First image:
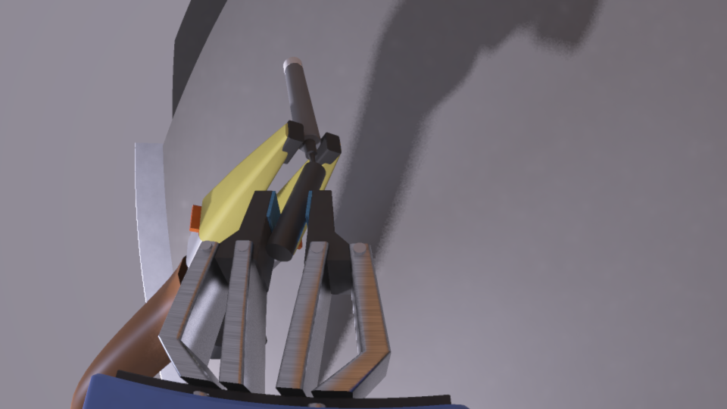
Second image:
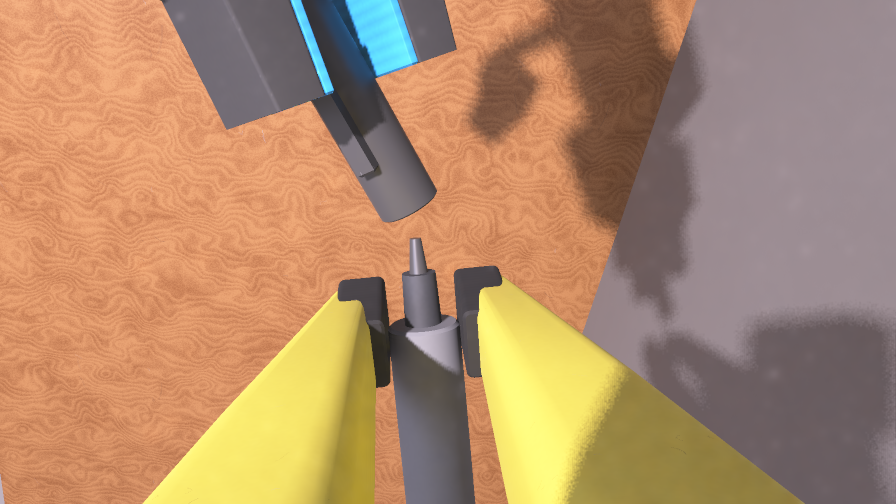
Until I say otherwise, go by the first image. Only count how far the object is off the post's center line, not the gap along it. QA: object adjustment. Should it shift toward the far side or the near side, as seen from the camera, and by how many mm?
Far side, 1 mm
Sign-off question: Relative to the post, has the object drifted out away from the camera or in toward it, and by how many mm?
In toward the camera, 1 mm
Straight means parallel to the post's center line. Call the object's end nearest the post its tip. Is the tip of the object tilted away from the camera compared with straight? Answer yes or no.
yes
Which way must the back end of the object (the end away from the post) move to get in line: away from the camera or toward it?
Away from the camera
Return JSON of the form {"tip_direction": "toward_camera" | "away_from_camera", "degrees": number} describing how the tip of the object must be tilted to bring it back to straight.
{"tip_direction": "toward_camera", "degrees": 6}
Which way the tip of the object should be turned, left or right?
It should be turned to the left.
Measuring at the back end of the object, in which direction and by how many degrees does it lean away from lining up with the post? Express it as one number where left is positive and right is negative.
+25°
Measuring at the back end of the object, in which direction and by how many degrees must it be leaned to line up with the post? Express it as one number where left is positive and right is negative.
-25°
